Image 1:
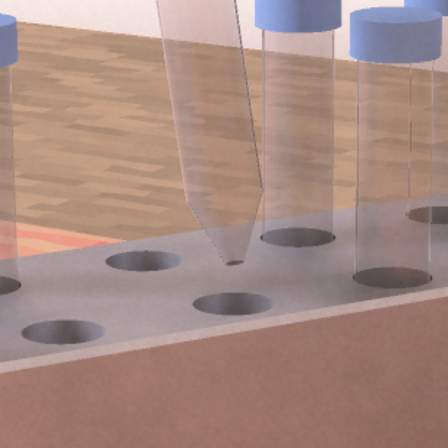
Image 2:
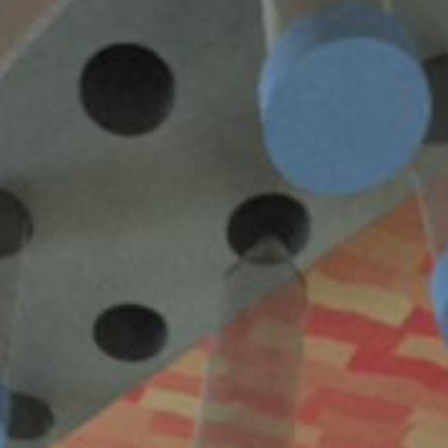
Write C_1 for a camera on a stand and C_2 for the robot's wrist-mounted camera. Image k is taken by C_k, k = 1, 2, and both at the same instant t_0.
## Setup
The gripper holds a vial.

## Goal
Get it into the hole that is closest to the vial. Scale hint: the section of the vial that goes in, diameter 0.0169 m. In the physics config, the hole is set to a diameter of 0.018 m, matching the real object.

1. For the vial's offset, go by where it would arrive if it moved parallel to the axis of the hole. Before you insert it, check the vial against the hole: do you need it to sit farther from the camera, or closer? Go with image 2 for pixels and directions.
Farther

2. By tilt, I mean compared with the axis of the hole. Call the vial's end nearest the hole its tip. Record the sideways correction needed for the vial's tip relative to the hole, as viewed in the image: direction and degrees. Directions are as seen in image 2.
Left, 8°

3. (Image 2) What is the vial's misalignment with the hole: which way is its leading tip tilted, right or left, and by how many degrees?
Right, 8 degrees
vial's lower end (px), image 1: (234,262)
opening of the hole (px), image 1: (233,303)
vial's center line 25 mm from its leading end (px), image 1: (218,150)
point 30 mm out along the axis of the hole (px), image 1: (232,169)
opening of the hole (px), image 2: (269,230)
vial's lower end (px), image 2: (270,244)
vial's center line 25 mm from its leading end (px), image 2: (259,327)
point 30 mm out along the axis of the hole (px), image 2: (277,327)
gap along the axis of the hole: 8.5 mm
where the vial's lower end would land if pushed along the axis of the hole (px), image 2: (268,219)
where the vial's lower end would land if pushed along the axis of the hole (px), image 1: (234,300)
